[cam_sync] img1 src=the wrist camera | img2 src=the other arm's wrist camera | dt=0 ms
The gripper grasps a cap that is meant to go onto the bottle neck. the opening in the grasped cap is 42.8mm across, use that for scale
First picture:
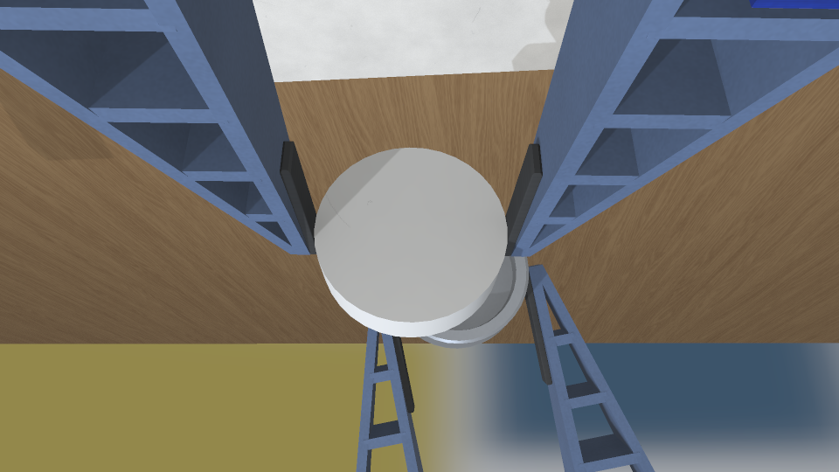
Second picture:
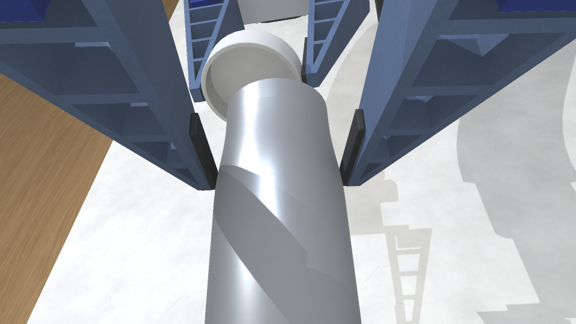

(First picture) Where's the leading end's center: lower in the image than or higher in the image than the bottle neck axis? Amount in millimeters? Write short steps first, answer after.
Leading end at (410, 250), bottle neck at (457, 271)
Gap along the axis ≈ 19.2 mm
Pushed straight on, it lands at (414, 259)
Its miss has a component of 12.2 px up in the image
Scale that way ≈ 3.39 px/mm
Offset = 12.2 / 3.39 = 3.6 mm
=> higher, 3.6 mm
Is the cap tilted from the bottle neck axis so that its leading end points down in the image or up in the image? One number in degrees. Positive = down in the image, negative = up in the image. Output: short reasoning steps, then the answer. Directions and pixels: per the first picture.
Leading end at (410, 250)
10 mm back along its center line: (411, 234)
If it were straight, that would be at (408, 245)
The difference has a component of 11.0 px up in the image
At about 4.01 px/mm, that's 11.0 / 4.01 = 2.7 mm
Its back end leans asin(2.7 / 10) = 16° that way, so its leading end points down in the image
=> 16
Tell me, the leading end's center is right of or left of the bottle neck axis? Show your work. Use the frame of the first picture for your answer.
Leading end at (410, 250), bottle neck at (457, 271)
Gap along the axis ≈ 19.2 mm
Pushed straight on, it lands at (414, 259)
Its miss has a component of 42.8 px left
Scale that way ≈ 3.4 px/mm
Offset = 42.8 / 3.4 = 12.6 mm
=> left
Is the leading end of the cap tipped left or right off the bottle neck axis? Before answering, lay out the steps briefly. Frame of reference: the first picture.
Leading end at (410, 250)
10 mm back along its center line: (411, 234)
If it were straight, that would be at (408, 245)
The difference has a component of 2.4 px right
At about 4.05 px/mm, that's 2.4 / 4.05 = 0.6 mm
Its back end leans asin(0.6 / 10) = 3° that way, so its leading end points left
=> left
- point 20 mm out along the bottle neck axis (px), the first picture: (459, 263)
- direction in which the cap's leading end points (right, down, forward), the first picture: [-0.02, 0.42, 0.91]
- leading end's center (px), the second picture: (251, 90)
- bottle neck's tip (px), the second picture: (277, 112)
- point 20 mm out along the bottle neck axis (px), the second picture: (276, 78)
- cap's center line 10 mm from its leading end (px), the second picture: (254, 79)
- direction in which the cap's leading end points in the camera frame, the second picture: [-0.08, 0.65, -0.75]
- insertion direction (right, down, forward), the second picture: [0.04, 0.83, -0.56]
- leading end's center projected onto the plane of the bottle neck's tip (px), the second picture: (250, 122)
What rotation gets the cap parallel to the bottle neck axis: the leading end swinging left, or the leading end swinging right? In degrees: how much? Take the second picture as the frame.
right, 7°
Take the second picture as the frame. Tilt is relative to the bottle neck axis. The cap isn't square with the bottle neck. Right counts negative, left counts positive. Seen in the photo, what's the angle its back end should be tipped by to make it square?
7°
